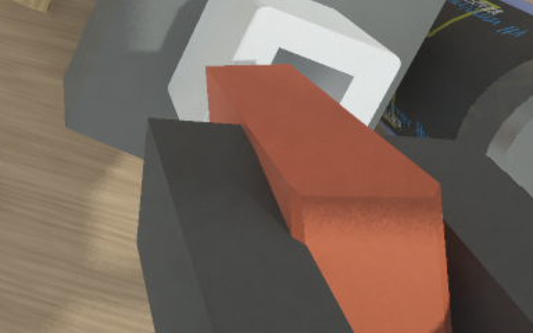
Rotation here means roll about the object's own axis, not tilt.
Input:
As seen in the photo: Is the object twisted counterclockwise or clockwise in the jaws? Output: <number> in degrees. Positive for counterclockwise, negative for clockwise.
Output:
+7
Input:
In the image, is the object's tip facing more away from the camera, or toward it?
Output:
away
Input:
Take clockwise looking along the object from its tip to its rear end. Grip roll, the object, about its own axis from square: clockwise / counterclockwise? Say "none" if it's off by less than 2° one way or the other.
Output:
clockwise
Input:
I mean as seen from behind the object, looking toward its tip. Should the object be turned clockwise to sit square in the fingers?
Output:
yes
